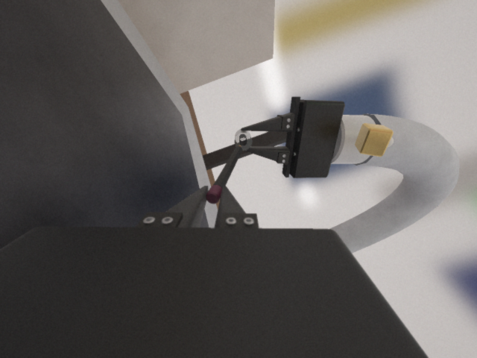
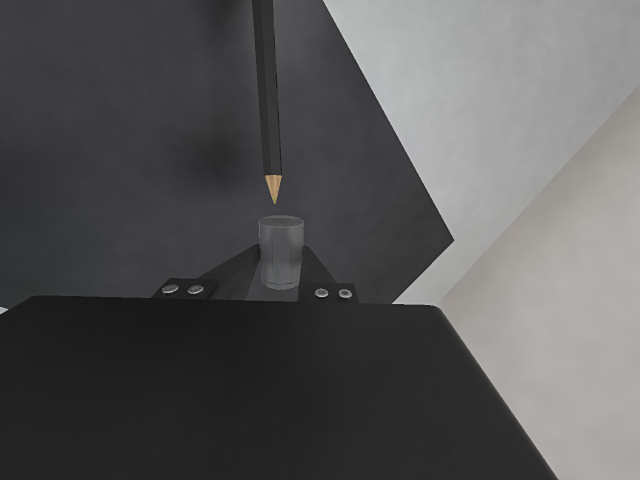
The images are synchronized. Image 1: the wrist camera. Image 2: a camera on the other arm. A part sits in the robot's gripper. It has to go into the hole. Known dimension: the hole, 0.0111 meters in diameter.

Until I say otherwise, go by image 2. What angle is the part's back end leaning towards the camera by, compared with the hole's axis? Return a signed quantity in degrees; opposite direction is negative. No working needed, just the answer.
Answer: -10
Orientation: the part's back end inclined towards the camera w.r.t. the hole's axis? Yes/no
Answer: no
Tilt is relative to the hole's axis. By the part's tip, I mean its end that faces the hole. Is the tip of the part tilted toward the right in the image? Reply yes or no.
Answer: yes
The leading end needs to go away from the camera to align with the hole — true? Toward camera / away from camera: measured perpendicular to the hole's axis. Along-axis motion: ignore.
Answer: no
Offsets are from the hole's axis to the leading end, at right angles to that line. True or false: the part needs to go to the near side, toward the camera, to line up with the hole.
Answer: True
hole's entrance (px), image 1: (243, 141)
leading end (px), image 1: (240, 146)
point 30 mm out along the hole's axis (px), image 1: (243, 147)
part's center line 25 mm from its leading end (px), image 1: (237, 152)
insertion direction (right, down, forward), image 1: [-0.03, -0.43, 0.90]
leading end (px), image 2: (274, 203)
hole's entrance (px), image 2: (281, 220)
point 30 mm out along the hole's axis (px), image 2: (281, 162)
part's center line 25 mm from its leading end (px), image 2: (271, 155)
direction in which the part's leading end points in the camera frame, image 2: [0.02, 0.98, 0.21]
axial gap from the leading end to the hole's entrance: 8.5 mm
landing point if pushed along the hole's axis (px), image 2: (275, 218)
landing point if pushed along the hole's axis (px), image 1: (240, 144)
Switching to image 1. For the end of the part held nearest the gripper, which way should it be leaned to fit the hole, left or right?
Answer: right
